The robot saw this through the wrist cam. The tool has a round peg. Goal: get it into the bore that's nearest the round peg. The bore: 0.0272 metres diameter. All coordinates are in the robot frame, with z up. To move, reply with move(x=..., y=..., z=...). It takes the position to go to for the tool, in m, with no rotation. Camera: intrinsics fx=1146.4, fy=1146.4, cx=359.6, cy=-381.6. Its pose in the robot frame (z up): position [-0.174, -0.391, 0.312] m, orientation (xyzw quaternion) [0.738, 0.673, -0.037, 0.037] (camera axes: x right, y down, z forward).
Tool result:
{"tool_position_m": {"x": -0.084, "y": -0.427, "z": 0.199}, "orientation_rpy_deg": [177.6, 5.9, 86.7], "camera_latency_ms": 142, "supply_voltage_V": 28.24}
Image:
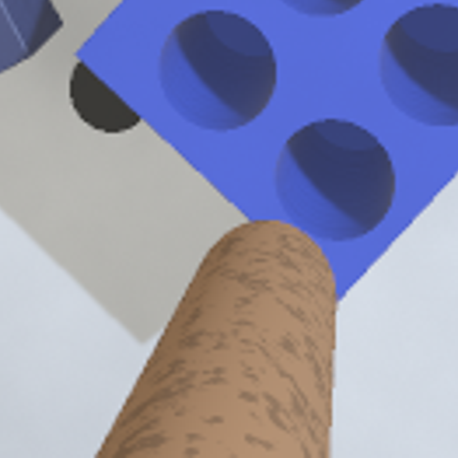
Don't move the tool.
move(x=-0.084, y=-0.427, z=0.199)
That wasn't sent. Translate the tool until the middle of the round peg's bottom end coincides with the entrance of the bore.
move(x=-0.077, y=-0.423, z=0.143)
